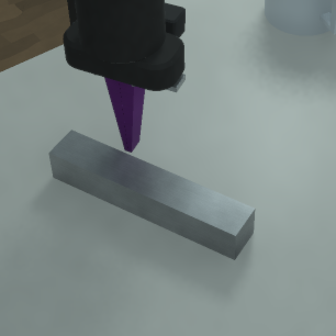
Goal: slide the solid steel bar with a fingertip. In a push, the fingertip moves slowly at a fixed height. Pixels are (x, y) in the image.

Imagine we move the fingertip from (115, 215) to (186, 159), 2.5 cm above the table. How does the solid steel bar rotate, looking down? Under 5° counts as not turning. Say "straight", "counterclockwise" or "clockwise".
counterclockwise
